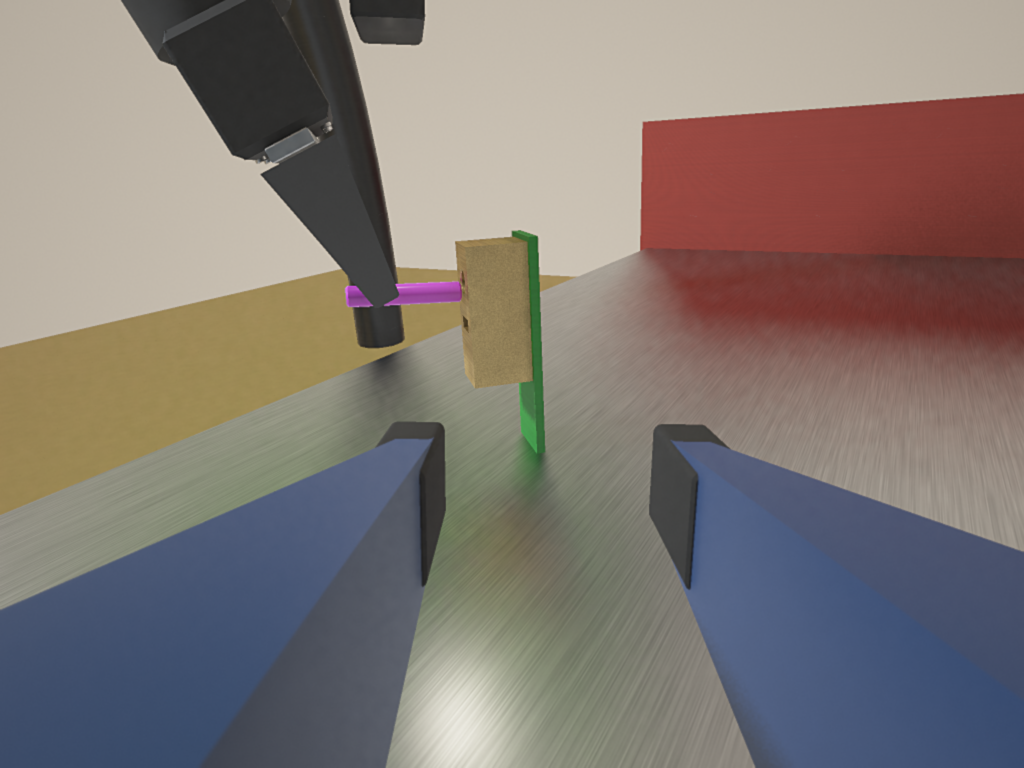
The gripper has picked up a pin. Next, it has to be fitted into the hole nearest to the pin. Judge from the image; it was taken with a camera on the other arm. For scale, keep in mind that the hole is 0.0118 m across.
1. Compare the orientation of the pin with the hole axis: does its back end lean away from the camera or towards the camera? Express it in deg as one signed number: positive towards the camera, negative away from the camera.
-1
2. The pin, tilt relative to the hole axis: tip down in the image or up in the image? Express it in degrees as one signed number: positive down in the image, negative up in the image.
3
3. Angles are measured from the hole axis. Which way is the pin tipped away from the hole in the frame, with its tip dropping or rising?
dropping
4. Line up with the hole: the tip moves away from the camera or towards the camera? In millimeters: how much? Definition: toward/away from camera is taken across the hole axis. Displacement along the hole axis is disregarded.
Hard to tell from this view: probably between 3.0 mm towards and 10.0 mm away. A closer look or another angle would help.
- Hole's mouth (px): [462, 281]
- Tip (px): [460, 291]
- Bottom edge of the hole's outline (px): [463, 292]
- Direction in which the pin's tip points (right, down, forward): [0.97, -0.08, 0.23]
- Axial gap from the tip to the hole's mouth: 1.5 mm
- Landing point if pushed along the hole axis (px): [463, 291]
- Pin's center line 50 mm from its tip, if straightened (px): [364, 301]
